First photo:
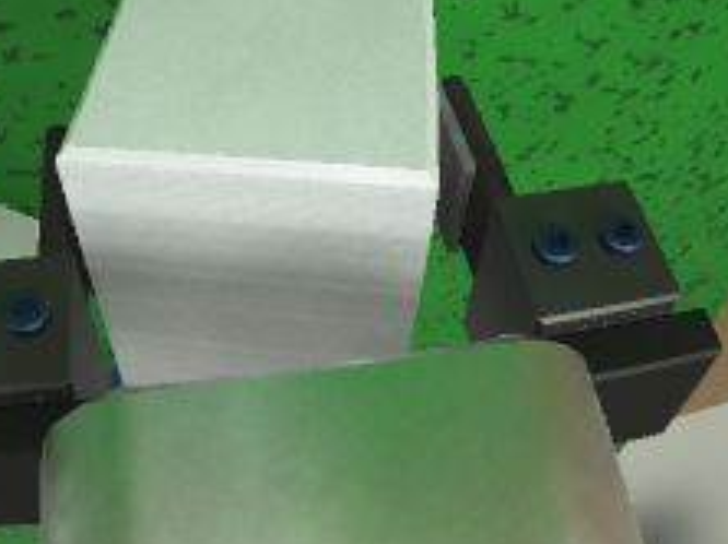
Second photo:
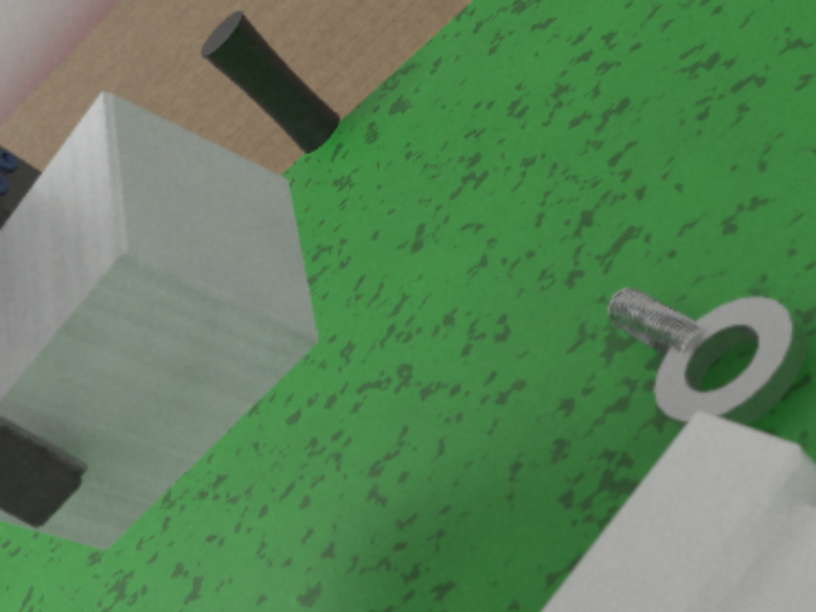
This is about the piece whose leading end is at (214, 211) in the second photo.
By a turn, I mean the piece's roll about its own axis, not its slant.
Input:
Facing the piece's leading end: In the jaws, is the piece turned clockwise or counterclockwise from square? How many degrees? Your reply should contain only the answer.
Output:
counterclockwise, 15.5°

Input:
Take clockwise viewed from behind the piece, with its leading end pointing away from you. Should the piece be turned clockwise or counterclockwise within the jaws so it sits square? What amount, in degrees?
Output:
counterclockwise, 15.5°

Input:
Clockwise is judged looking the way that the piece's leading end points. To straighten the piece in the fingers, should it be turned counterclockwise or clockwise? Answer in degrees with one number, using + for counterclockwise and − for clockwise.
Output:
15.5
